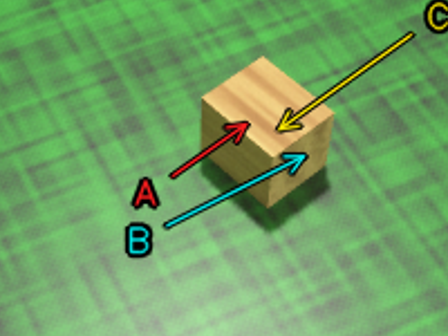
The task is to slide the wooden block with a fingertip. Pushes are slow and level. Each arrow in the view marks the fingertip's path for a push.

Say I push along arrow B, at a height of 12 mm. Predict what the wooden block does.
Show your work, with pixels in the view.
The push goes from [166, 225] to [303, 156].
In the view, it goes mostly right.
The center of mass is at [265, 131].
The push's line passes below the center of mass.
Pushing right, below the center of mass, turns it counterclockwise.
Answer: It slides, and turns counterclockwise by about 50° (seen from above).
